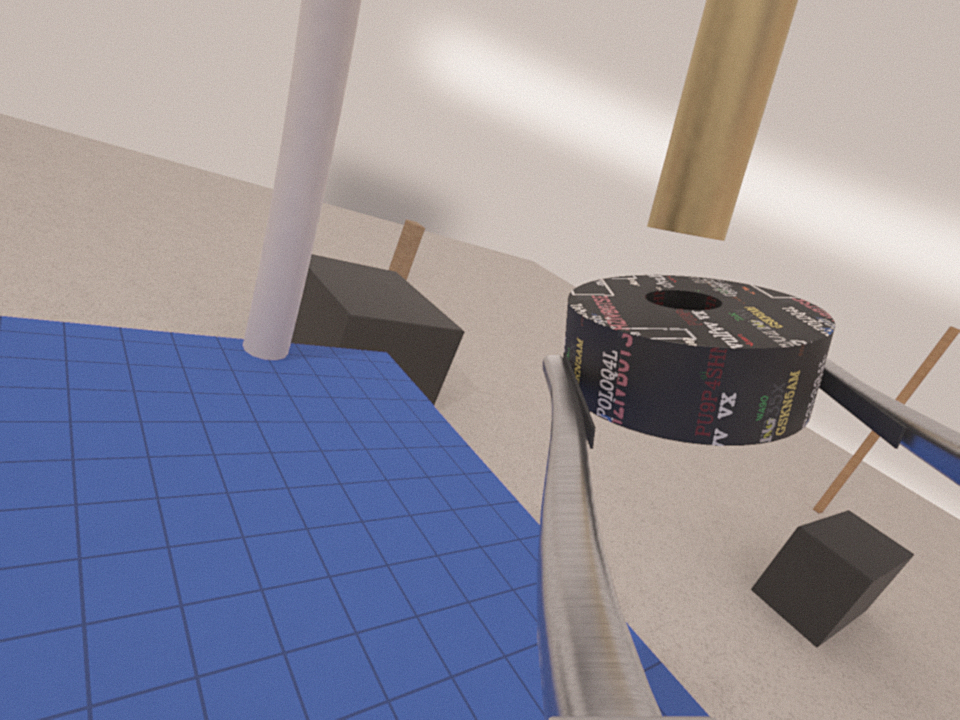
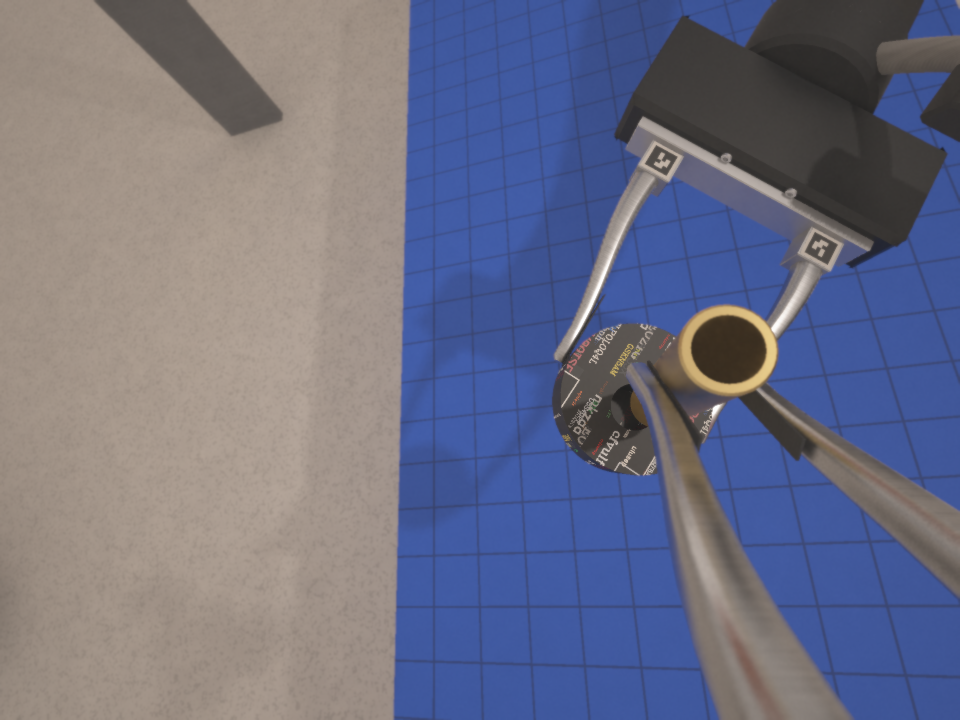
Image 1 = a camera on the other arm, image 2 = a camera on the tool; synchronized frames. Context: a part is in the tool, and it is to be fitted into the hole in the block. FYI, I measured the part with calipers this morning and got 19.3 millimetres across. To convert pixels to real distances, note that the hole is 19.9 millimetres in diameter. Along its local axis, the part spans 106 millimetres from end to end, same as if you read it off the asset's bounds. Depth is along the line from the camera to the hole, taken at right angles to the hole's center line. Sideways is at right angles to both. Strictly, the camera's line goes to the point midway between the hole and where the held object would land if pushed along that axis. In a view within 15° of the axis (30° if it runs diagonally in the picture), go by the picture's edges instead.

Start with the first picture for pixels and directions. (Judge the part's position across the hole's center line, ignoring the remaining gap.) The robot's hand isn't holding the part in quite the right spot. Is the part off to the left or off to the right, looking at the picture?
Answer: It's off to the left.
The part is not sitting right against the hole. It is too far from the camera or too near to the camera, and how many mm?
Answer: Too near to the camera, by 2 mm.
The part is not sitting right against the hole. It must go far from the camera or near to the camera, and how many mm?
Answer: Far from the camera, by 2 mm.
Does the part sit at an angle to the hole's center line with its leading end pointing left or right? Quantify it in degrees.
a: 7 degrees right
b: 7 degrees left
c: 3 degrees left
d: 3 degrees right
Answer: b
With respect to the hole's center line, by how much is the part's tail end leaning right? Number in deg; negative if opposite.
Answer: 7
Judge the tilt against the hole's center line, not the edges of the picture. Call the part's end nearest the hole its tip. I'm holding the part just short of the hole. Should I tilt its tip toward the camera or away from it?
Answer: Away from the camera.
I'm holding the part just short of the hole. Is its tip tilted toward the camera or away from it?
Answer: Toward the camera.
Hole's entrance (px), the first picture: (682, 299)
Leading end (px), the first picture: (684, 233)
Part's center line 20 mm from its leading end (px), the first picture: (708, 151)
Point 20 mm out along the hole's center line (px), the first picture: (694, 224)
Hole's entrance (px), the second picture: (634, 406)
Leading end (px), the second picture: (655, 403)
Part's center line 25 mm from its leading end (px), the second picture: (666, 395)
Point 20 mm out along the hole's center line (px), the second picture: (649, 402)
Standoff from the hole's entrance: 18 mm
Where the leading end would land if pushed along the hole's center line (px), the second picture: (641, 407)
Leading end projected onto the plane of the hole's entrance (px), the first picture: (674, 301)
